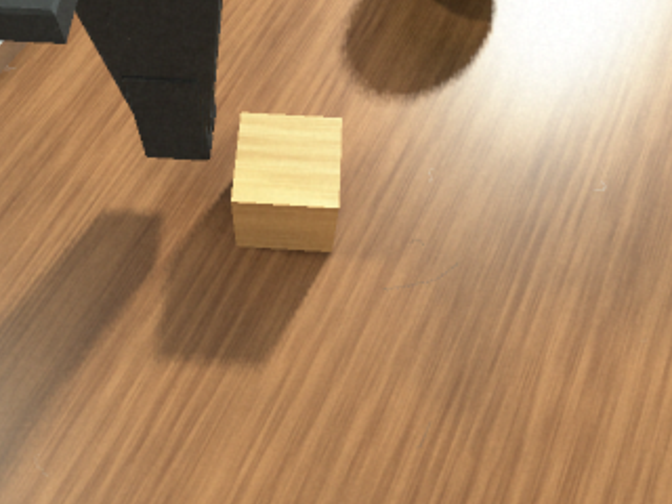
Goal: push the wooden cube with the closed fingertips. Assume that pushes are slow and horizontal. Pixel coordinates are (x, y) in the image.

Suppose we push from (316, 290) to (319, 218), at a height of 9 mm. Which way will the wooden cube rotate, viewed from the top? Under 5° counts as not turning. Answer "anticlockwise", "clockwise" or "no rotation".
anticlockwise
